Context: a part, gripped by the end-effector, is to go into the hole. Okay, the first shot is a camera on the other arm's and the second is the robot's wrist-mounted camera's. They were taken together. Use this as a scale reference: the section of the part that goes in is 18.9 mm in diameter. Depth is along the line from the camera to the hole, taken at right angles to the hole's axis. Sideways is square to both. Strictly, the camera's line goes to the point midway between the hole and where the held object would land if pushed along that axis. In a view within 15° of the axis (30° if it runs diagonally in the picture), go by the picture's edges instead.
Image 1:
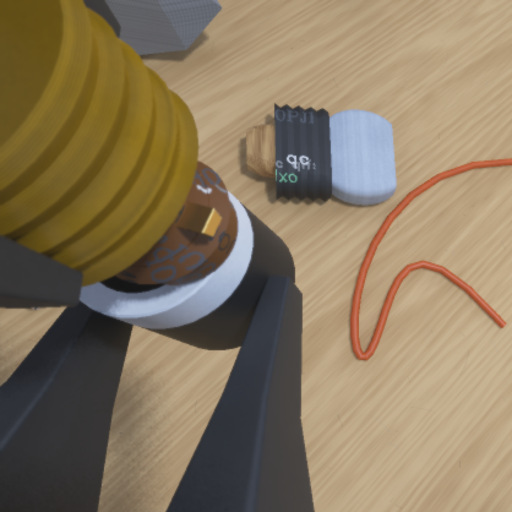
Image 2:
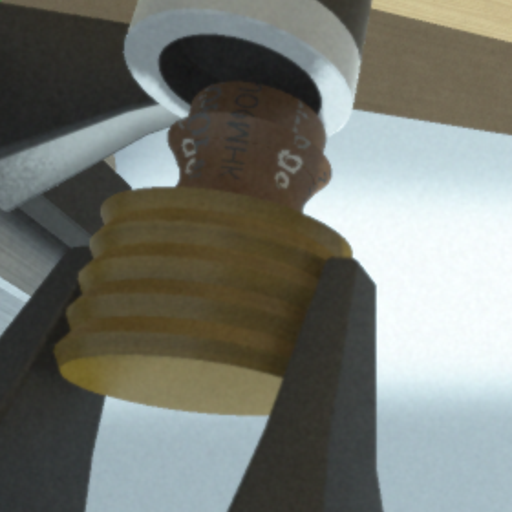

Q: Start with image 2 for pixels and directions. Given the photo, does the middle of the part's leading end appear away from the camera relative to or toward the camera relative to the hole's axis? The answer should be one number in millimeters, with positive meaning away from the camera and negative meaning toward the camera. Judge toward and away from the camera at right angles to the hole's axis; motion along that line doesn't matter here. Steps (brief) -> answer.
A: Image 2: tip at (262, 119), hole at (242, 86)
Image 1: tip at (186, 235), hole at (145, 234)
Let g be the gap along the axis, d the offset away from image 2's camera, and s the offset to the right in image 2
s ≈ 3.5 mm
In image 2 it looks 4.0 mm out along the axis: 0.82 g + 0.57 d - 0.01 s = 4.0
In image 1 it looks -4.9 mm out along the axis: 0.66 g - 0.75 d = -4.9
Solving: g = 0.2 mm, d = 6.7 mm
Answer: 6.7
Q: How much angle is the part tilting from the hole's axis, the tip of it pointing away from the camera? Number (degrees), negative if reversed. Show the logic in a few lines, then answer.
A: If it were straight, the part would be seen about 57° from end-on
It's seen about 57° from end-on
Its rear end leans 57 - 57 = 0°
Answer: 0
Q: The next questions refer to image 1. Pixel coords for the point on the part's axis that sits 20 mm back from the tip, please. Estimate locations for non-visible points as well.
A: (102, 180)
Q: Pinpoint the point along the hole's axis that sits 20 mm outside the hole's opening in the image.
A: (51, 178)
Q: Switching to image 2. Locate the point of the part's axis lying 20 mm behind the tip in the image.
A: (233, 234)
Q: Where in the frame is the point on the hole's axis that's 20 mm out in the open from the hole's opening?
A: (212, 204)
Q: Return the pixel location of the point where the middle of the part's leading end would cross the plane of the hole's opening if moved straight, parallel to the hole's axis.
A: (262, 118)
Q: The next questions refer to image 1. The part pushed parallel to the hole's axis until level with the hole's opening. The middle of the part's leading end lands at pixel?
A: (187, 235)
